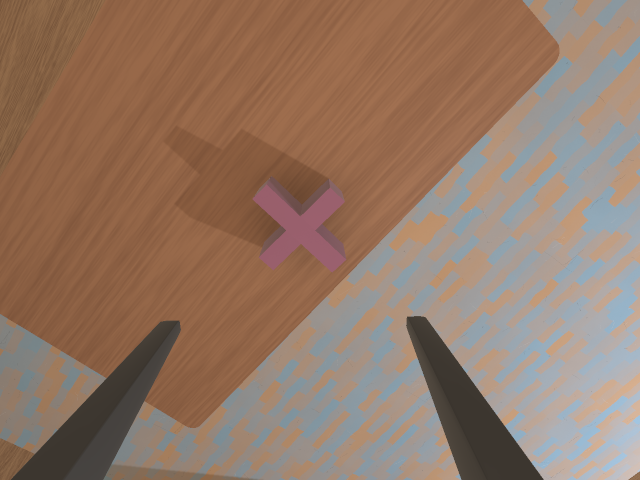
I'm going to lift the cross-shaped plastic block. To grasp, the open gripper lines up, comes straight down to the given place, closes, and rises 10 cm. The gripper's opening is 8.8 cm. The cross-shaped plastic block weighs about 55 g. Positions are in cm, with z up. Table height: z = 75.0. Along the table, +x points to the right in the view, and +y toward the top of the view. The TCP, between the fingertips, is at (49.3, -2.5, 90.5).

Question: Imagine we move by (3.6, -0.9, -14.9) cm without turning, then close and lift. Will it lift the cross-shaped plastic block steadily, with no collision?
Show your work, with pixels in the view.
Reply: Open fingertips: (294, 228) and (409, 226)
Their height above the table: 0.6 cm
Way in: a finger hits the cross-shaped plastic block at (291, 236).
Answer: No.
